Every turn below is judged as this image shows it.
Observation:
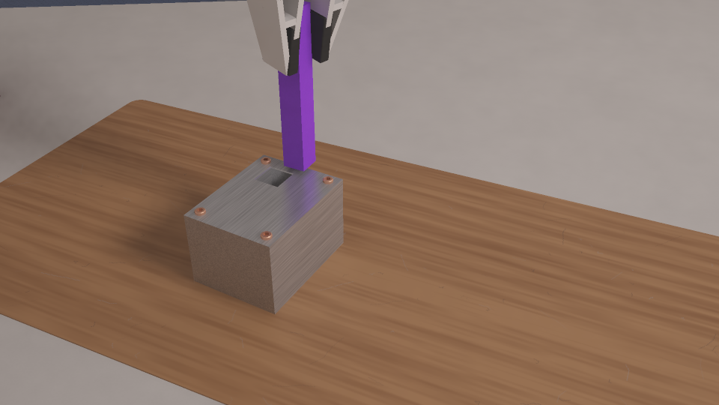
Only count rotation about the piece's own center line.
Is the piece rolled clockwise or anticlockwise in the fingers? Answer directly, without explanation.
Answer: Anticlockwise
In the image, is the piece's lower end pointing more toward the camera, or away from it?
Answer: Away
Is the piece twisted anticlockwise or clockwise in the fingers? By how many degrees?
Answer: Anticlockwise, 15.5°
